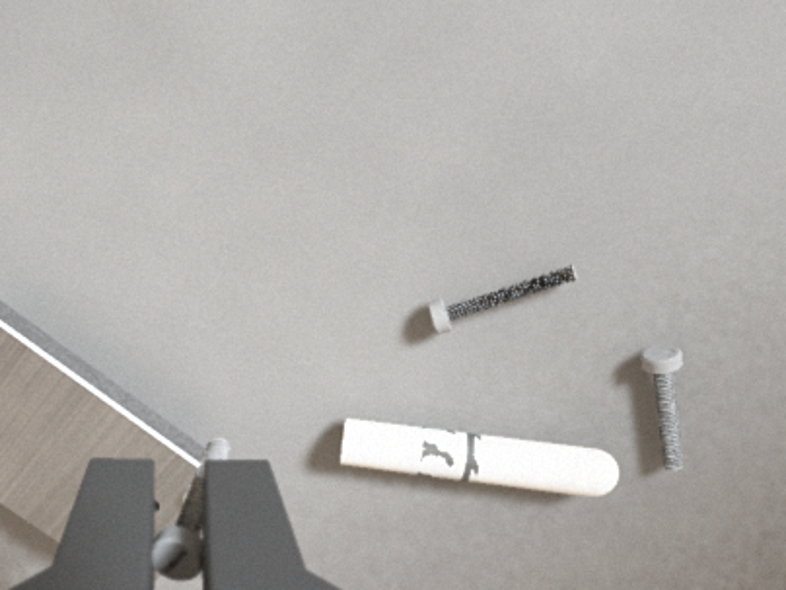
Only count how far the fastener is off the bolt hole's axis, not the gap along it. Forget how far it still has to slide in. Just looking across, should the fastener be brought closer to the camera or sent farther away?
farther away

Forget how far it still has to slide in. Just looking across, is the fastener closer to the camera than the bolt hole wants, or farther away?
closer

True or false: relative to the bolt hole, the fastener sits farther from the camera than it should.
False

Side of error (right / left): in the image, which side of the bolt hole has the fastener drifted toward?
Right

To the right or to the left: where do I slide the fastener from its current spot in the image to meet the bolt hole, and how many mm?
To the left, 6.9 mm

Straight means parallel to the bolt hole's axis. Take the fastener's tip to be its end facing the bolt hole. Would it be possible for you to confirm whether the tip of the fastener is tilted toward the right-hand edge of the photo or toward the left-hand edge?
It is tilted toward the right-hand edge.
